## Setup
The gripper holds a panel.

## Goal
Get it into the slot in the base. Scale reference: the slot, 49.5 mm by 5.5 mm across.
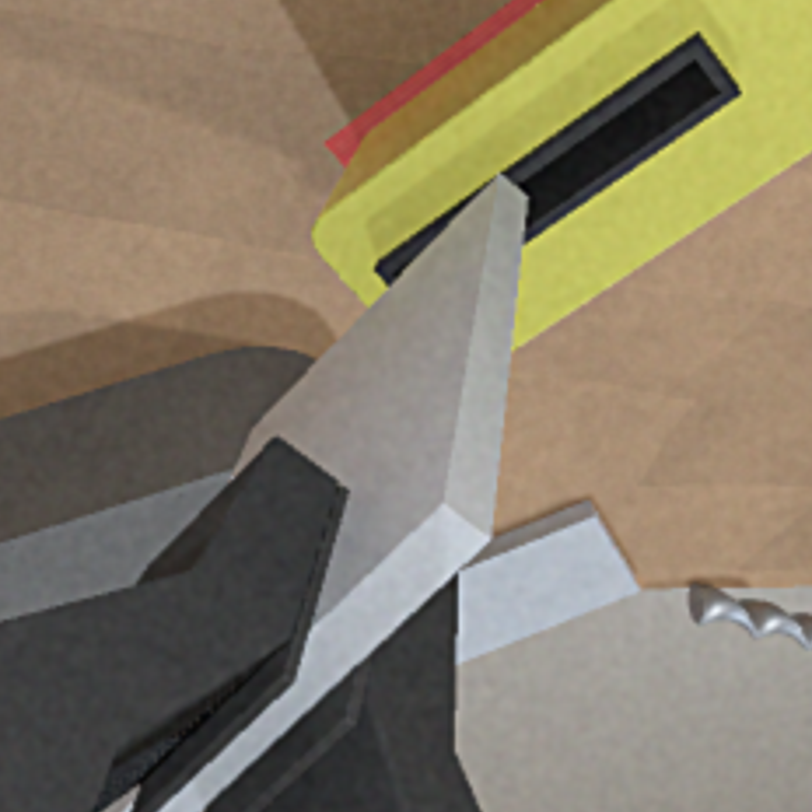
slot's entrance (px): (551,186)
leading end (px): (386,315)
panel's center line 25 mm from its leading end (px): (356,410)
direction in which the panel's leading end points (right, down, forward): [-0.03, -0.39, 0.92]
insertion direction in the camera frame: [0.03, -0.42, 0.91]
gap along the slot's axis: 8.2 mm
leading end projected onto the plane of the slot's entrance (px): (397,287)
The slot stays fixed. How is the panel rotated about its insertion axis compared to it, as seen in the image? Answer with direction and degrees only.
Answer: counterclockwise 9.4 degrees
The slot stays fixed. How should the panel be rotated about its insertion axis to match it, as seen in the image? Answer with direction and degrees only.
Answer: clockwise 9.4 degrees
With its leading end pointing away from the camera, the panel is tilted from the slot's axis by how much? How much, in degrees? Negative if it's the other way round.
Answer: 3.0
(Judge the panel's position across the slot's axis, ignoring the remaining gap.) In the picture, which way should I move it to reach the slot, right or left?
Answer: right
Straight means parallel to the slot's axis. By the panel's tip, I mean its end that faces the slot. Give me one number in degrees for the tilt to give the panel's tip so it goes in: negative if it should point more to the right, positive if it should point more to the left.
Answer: -2.4°
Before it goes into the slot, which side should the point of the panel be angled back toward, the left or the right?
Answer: It should be angled back toward the right.
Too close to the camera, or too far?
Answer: Too far.
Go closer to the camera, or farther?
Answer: Closer.
